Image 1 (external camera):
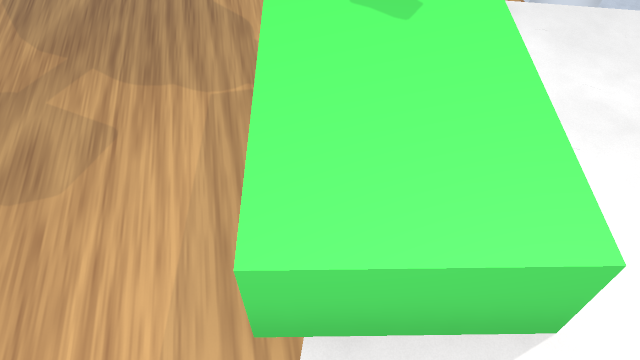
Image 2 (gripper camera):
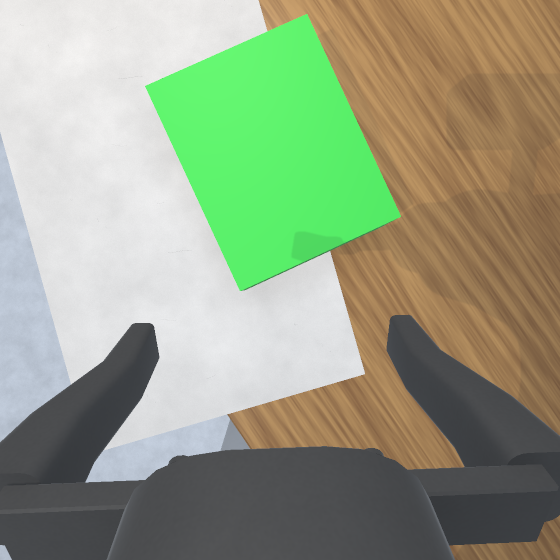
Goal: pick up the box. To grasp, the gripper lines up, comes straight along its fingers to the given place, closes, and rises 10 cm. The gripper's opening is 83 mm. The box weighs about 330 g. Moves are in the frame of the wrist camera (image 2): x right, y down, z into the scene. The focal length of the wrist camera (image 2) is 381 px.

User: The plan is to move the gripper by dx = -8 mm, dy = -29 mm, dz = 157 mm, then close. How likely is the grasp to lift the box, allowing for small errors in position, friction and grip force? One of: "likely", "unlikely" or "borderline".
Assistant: unlikely

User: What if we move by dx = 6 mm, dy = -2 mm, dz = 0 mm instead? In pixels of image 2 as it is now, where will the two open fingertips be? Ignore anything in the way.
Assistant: (172, 336) and (403, 329)

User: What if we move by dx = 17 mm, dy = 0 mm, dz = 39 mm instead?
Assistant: (221, 328) and (400, 322)
